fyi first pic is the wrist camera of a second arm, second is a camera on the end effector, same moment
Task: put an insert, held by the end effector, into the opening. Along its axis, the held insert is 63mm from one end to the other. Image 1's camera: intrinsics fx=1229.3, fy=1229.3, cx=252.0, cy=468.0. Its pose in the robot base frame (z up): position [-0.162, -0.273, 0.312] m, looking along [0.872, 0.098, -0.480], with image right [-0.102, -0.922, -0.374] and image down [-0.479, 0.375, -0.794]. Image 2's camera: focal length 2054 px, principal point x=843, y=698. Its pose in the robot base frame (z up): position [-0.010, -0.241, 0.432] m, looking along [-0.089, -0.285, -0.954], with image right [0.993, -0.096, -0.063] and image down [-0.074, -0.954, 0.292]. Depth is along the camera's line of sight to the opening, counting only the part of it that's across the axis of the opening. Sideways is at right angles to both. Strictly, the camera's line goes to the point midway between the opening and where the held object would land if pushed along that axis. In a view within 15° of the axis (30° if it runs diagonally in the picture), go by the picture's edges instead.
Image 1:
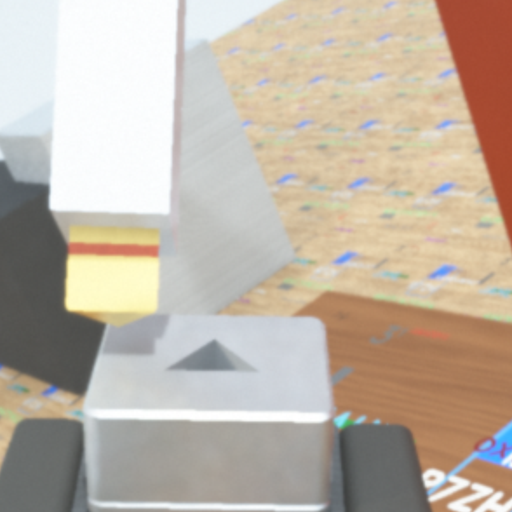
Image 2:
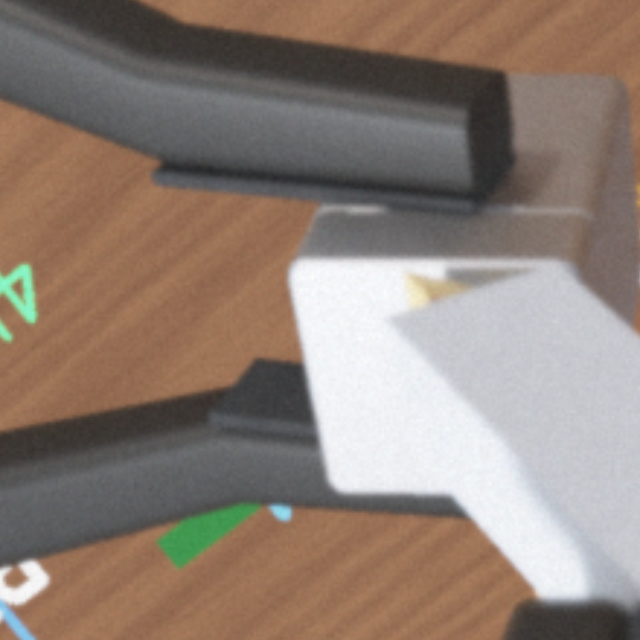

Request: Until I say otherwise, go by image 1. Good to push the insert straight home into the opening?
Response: No. Swing the insert's back end 3.3° left and 34.3° closer to the camera, pivoting on its leading end. Shift the insert 9.3 mm right and 1.5 mm closer to the camera. Then push it straight in.
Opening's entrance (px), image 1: x=212, y=359
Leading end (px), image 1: x=113, y=316
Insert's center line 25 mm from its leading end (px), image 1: x=124, y=61
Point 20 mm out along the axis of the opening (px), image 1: x=212, y=149
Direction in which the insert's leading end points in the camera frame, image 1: [-0.03, 0.99, -0.10]
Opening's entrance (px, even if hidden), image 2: x=449, y=384
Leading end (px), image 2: x=436, y=307
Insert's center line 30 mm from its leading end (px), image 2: x=620, y=491
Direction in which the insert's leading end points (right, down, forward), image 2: [-0.55, -0.54, 0.63]
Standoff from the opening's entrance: 3.9 mm
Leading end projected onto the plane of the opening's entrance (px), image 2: x=444, y=282
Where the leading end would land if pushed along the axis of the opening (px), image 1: x=115, y=354
